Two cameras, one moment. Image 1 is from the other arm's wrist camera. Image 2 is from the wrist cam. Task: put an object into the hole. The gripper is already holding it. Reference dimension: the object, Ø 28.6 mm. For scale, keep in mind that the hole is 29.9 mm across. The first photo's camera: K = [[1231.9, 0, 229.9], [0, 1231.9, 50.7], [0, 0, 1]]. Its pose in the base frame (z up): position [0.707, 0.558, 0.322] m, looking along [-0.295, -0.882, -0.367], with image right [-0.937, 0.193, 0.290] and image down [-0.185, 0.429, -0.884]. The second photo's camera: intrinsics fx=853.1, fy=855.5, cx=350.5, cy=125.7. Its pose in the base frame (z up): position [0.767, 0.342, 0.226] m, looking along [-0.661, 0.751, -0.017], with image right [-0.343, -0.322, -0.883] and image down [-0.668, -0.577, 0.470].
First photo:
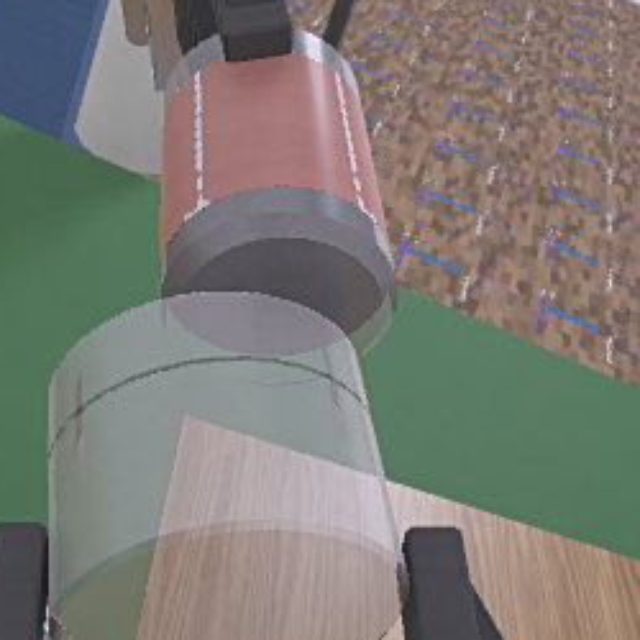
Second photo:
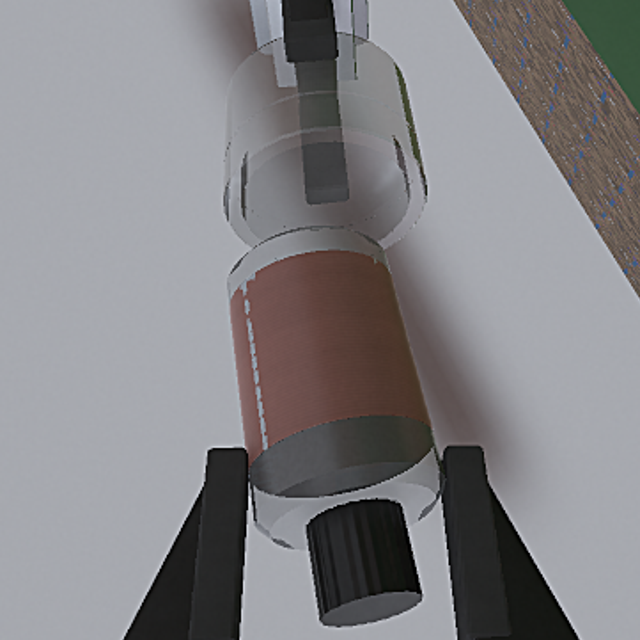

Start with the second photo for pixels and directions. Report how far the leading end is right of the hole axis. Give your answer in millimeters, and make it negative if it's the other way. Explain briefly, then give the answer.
Leading end at (306, 267), hole at (326, 203)
Gap along the axis ≈ 6.3 mm
Pushed straight in, it lands at (304, 240)
Its miss has a component of 24.8 px left
Scale that way ≈ 5.57 px/mm
Offset = 24.8 / 5.57 = 4.5 mm
Answer: -4.5

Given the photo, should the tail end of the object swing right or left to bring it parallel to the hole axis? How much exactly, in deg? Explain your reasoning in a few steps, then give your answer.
Leading end at (306, 267)
50 mm back along its center line: (363, 567)
If it were straight, that would be at (325, 563)
The difference has a component of 37.4 px right
At about 7.3 px/mm, that's 37.4 / 7.3 = 5.1 mm
Its tail end leans asin(5.1 / 50) = 6° that way, so its leading end points left
Answer: left, 6°

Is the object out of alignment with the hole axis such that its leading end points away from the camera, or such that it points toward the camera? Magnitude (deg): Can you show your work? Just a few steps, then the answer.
If it were straight, the object would be seen about 52° from end-on
It's seen about 57° from end-on
Its tail end leans 57 - 52 = 5° away from the camera, so its leading end points toward the camera
Answer: toward, 5°

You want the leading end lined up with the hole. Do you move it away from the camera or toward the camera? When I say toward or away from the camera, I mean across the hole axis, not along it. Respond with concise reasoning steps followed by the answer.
The second photo: leading end at (306, 267), hole at (326, 203)
The first photo: leading end at (280, 314), hole at (204, 389)
Let g be the gap along the axis, d the offset away from the second photo's camera, and s the offset to the right in the second photo
s ≈ -4.4 mm
In the second photo it looks 11.0 mm out along the axis: 0.74 g + 0.67 d + 0.01 s = 11.0
In the first photo it looks 9.8 mm across the axis (right is positive): 1.0 d - 0.07 s = 9.8
Solving: g = 6.3 mm, d = 9.5 mm
Answer: toward
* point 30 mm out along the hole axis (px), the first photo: (182, 200)
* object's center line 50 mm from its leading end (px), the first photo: (258, 72)
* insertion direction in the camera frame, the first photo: [0.11, 0.64, -0.76]
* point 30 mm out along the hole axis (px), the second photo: (340, 351)
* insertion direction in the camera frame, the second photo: [-0.09, -0.68, 0.73]
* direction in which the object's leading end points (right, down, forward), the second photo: [-0.19, -0.72, 0.66]
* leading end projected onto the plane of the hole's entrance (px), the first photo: (288, 358)
